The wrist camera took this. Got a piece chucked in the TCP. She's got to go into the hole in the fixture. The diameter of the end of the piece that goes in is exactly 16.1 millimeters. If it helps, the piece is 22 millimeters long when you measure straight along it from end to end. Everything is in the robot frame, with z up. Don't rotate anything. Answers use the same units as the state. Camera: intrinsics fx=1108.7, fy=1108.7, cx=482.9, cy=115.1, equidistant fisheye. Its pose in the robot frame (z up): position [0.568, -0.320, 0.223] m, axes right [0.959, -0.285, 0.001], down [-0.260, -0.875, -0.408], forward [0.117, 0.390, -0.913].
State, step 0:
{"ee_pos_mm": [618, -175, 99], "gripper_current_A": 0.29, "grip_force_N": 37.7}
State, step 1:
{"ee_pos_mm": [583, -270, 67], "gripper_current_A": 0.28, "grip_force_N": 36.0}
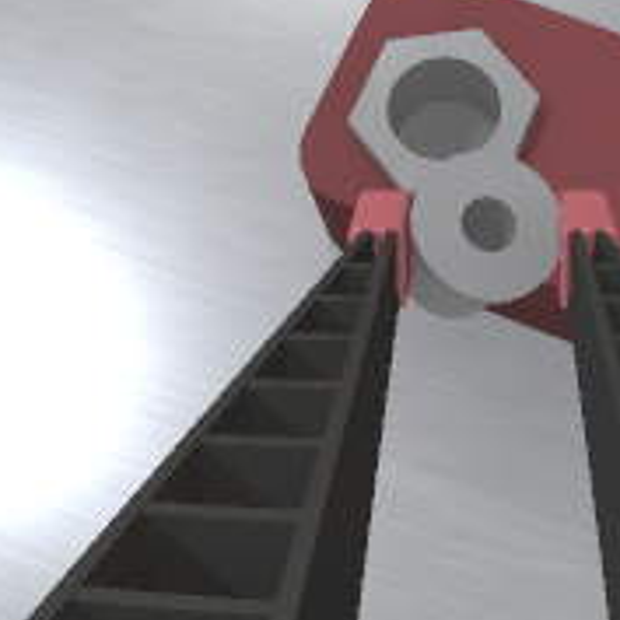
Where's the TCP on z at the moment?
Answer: 67
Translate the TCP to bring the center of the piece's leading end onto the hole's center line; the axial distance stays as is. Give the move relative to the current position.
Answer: [8, 34, 0]
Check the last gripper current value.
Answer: 0.28 A
